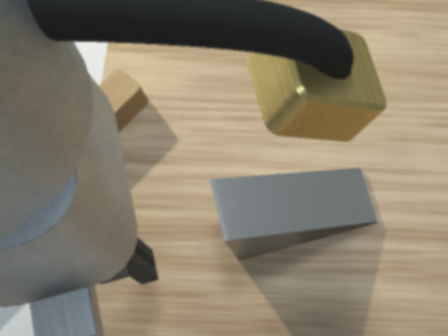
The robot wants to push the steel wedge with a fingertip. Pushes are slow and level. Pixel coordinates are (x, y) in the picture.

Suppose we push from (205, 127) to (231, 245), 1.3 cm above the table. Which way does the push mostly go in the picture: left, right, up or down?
down

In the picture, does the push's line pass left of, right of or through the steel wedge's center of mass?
Left of it

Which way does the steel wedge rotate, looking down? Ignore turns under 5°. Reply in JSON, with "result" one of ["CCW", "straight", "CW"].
{"result": "CCW"}
